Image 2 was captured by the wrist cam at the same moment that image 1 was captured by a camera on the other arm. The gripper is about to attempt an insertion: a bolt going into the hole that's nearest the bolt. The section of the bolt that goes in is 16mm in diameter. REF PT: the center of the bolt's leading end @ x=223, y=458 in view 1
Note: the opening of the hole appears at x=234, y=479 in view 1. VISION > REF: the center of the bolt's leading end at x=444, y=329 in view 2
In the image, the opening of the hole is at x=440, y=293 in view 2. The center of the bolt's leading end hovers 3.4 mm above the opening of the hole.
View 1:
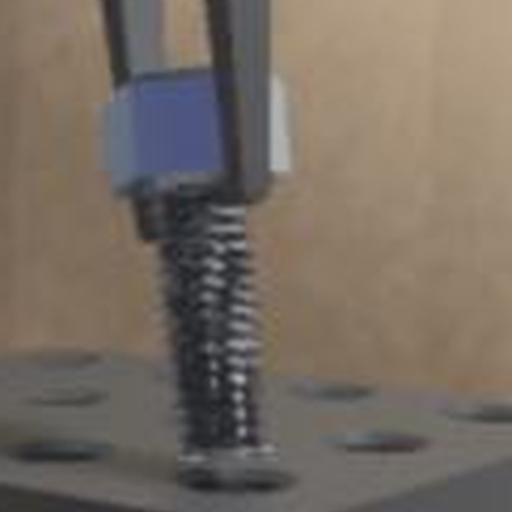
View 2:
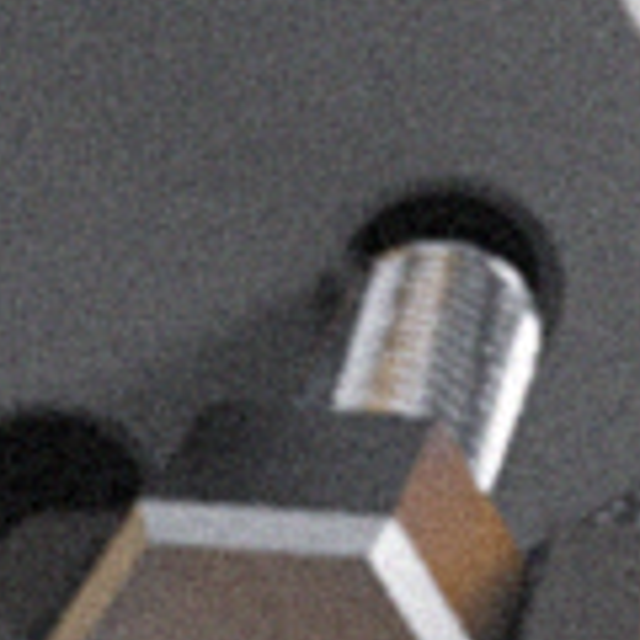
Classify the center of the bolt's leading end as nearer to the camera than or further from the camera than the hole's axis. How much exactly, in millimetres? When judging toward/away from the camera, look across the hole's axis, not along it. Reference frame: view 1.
Nearer, 0.9 mm
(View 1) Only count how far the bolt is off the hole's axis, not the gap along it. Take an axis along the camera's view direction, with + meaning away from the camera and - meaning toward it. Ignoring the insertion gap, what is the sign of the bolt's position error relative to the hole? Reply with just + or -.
-
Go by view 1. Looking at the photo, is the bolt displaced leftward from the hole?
Yes
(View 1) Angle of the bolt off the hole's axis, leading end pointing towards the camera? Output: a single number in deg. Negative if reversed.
12
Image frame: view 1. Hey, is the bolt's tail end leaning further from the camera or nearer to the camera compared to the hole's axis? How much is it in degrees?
Further, 12°
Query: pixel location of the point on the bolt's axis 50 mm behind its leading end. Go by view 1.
x=193, y=136
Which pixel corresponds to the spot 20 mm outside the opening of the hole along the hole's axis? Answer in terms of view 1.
x=236, y=350
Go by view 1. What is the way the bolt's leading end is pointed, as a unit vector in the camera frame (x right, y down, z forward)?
[0.09, 0.99, 0.11]
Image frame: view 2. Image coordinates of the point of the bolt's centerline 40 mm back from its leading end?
x=332, y=564
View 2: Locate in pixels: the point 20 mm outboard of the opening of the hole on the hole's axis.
x=453, y=388
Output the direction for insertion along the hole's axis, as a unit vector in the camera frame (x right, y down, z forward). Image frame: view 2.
[-0.23, -0.30, 0.92]
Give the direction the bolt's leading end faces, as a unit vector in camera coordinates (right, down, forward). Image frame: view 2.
[0.00, -0.32, 0.95]
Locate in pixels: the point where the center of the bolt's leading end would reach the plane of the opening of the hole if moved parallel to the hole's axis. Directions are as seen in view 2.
x=441, y=314
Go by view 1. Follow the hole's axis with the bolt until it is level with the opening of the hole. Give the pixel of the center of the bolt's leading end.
x=223, y=480
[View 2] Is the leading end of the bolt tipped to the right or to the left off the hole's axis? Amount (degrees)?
Right, 13°
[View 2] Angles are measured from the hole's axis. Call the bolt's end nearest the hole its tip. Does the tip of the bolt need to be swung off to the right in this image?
No.
